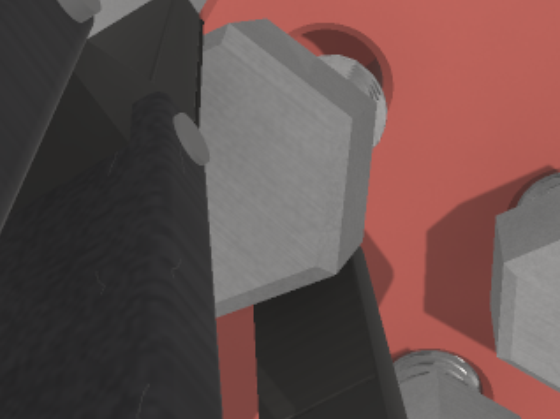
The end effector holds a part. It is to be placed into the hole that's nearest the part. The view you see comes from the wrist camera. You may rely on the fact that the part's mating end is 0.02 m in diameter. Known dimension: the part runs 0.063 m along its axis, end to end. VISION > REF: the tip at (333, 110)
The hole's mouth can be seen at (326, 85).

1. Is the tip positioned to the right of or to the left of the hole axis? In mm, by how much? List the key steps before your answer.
Tip at (333, 110), hole at (326, 85)
Gap along the axis ≈ 9.9 mm
Pushed straight in, it lands at (337, 88)
Its miss has a component of 11.4 px to the right
Scale that way ≈ 5.4 px/mm
Offset = 11.4 / 5.4 = 2.1 mm
Answer: Right, 2.1 mm
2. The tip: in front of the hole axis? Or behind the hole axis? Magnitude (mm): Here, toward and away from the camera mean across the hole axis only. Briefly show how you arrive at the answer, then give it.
Tip at (333, 110), hole at (326, 85)
Gap along the axis ≈ 9.9 mm
Pushed straight in, it lands at (337, 88)
Its miss has a component of 1.1 px away from the viewer
Scale that way ≈ 4.96 px/mm
Offset = 1.1 / 4.96 = 0.2 mm
Answer: Behind, 0.2 mm
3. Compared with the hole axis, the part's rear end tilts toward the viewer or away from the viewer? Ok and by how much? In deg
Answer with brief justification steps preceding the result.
Tip at (333, 110)
50 mm back along its center line: (243, 159)
If it were straight, that would be at (305, 267)
The difference has a component of 82.3 px toward the viewer
At about 6.81 px/mm, that's 82.3 / 6.81 = 12.1 mm
Its rear end leans asin(12.1 / 50) = 14° that way, so its tip points away from the viewer
Answer: Toward, 14°
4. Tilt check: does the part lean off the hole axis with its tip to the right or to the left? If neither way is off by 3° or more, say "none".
Right
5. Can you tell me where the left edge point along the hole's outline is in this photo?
(272, 74)
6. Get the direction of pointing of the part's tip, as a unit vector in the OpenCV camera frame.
[0.31, -0.04, 0.95]
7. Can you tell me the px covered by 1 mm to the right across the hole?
5.4
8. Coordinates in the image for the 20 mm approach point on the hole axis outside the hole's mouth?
(317, 130)
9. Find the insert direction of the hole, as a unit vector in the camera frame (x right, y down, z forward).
[0.15, -0.32, 0.93]
